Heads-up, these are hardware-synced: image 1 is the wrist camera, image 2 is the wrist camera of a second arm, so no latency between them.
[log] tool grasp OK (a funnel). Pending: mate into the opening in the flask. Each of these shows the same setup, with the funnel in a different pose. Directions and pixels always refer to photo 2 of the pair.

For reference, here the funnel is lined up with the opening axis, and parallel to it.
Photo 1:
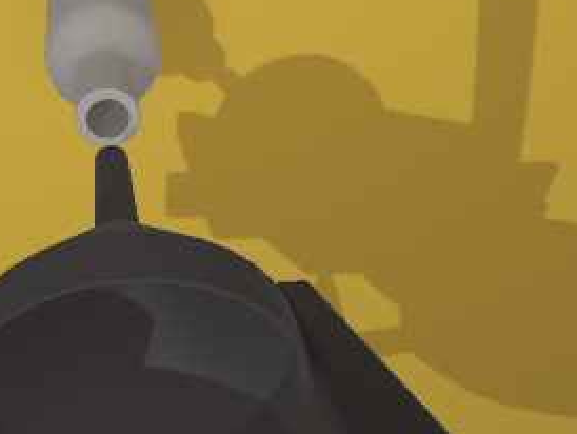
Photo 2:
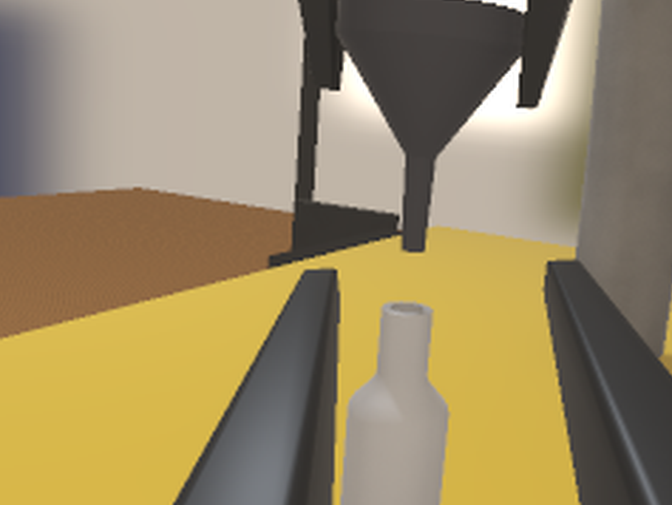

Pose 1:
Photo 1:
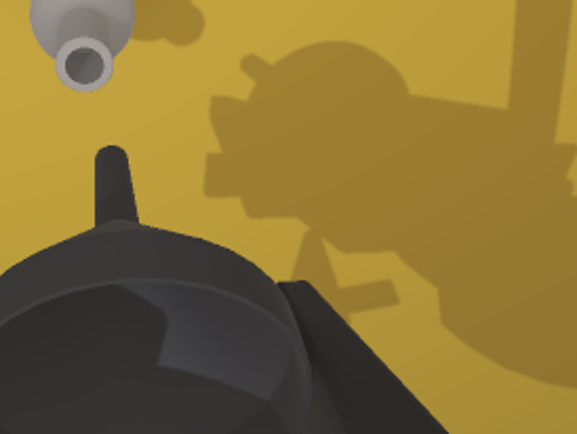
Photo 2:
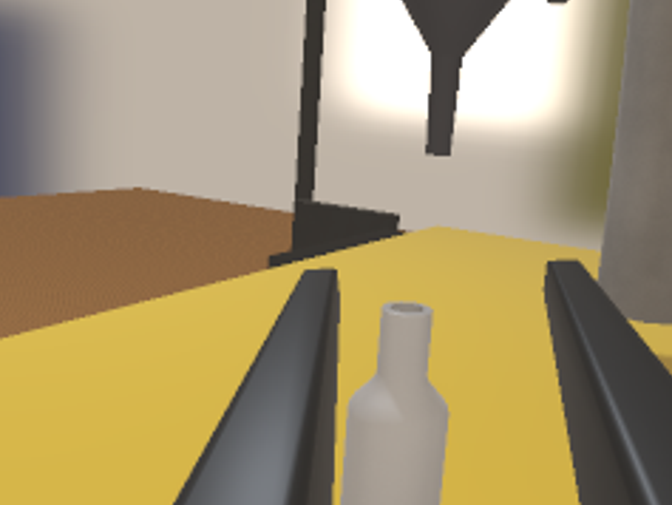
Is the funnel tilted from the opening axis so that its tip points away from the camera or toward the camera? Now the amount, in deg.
0°
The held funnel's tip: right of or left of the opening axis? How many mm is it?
right, 5.0 mm
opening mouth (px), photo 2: [407, 307]

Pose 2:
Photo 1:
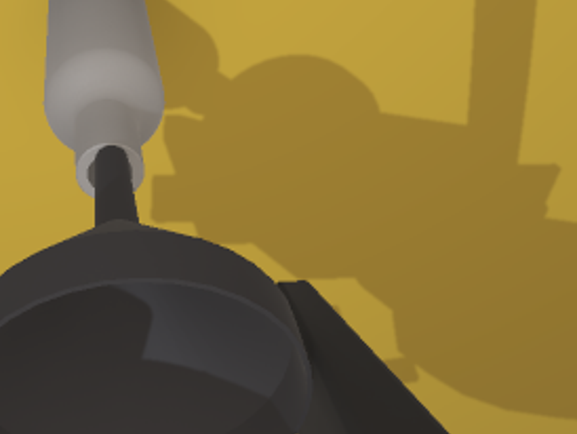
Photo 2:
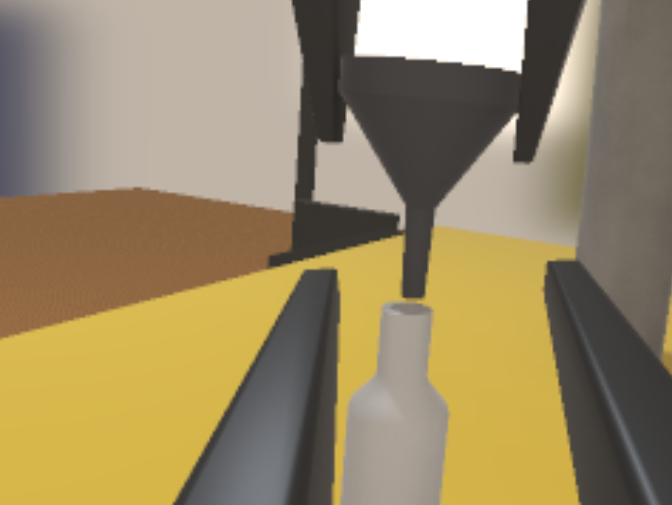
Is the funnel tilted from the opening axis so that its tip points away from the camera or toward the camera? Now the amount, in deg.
0°
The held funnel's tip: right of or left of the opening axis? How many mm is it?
right, 1.3 mm
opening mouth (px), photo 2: [407, 307]

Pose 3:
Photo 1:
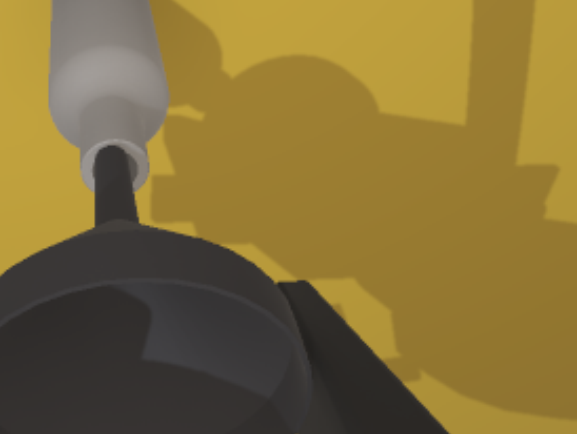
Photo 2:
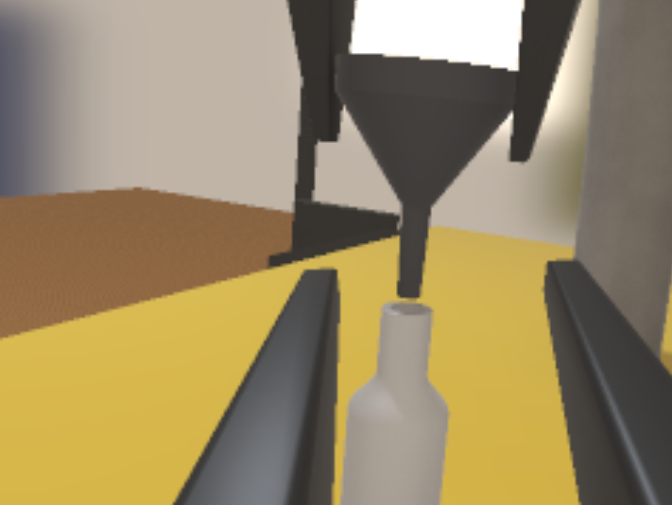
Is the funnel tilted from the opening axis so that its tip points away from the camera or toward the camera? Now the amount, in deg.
0°
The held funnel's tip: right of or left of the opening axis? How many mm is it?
0.0 mm
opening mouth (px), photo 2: [407, 307]

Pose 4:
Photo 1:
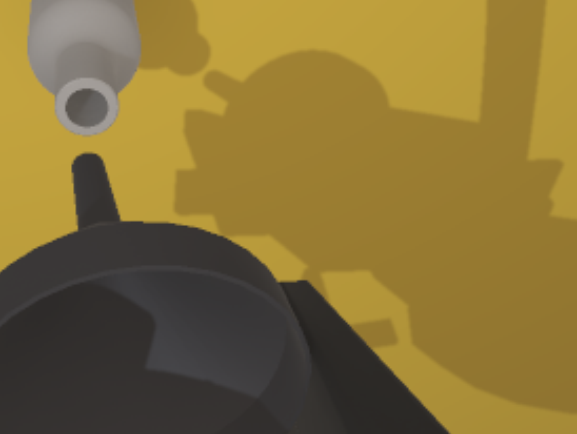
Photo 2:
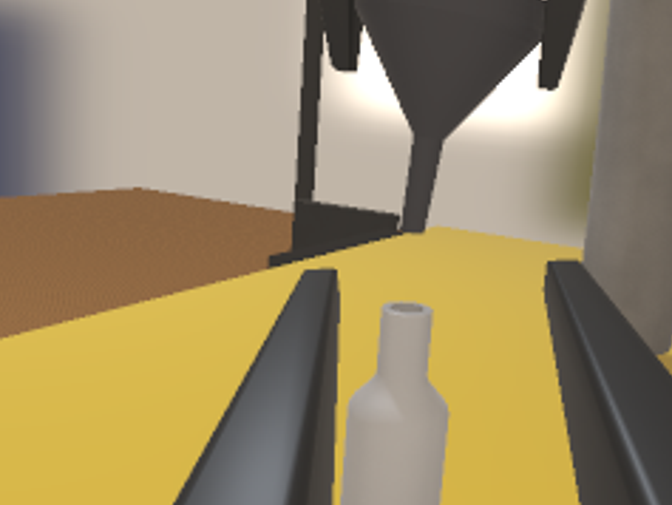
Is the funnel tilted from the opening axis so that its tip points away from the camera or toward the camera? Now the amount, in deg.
toward, 1°
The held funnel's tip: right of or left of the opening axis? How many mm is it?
left, 0.6 mm
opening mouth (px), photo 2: [407, 307]
